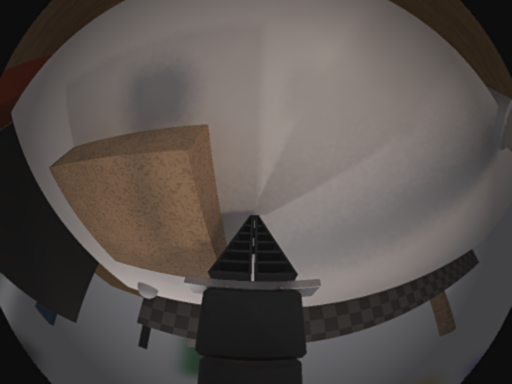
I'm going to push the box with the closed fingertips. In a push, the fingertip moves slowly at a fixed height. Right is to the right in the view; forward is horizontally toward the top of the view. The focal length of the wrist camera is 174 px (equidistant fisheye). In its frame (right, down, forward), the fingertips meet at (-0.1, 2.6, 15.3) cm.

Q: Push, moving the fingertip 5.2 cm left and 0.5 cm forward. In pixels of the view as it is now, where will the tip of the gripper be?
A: (197, 216)

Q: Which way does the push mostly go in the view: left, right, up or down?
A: left

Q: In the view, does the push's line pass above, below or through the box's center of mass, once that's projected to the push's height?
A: Through it

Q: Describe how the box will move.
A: It slides along with almost no turn.
